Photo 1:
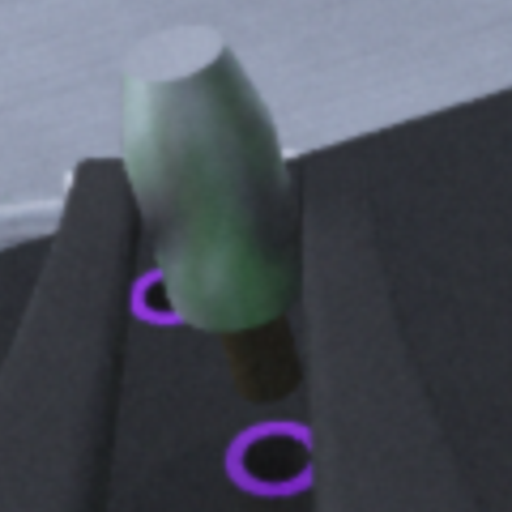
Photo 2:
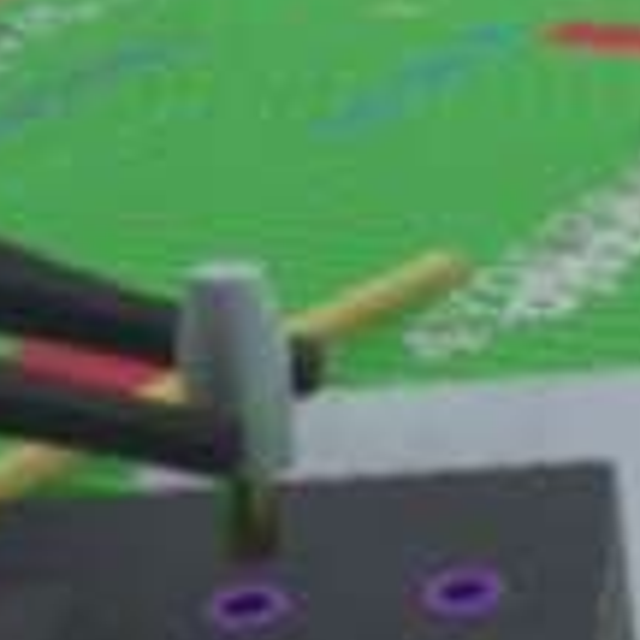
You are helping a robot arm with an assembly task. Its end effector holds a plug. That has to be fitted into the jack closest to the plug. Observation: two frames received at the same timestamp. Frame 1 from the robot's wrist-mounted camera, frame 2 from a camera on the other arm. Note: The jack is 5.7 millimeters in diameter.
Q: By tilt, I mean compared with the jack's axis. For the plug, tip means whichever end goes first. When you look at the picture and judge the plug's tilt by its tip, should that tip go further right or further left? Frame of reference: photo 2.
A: The tip should go further right.

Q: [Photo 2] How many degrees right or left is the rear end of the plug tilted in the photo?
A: 5° right.

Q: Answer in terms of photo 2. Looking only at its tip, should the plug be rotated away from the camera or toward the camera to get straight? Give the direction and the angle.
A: Away from the camera, 6°

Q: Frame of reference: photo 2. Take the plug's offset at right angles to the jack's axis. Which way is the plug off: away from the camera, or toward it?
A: toward

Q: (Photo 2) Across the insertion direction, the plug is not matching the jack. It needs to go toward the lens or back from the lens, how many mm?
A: Back from the lens, 1 mm.

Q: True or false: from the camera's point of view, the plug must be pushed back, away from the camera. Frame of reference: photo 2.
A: True

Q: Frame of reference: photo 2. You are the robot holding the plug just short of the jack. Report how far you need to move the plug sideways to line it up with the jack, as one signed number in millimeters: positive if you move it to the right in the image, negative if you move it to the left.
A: -2 mm

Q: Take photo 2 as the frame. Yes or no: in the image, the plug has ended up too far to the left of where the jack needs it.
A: No

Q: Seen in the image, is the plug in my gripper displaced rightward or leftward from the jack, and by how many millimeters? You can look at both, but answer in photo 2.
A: Rightward, 2 mm
